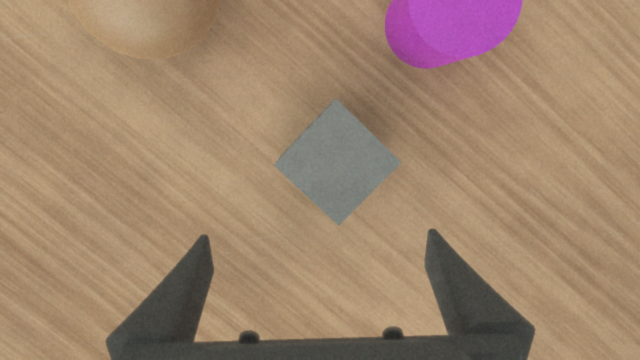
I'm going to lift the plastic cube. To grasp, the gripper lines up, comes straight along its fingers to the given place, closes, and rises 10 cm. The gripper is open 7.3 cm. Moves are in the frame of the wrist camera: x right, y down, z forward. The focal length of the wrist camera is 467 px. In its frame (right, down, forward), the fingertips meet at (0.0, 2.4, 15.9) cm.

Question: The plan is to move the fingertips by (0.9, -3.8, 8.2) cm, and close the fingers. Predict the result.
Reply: It's held firmly, and lifts cleanly.

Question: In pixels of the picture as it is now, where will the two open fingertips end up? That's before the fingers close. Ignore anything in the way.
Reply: (265, 155) and (406, 151)

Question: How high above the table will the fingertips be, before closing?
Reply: 2.9 cm
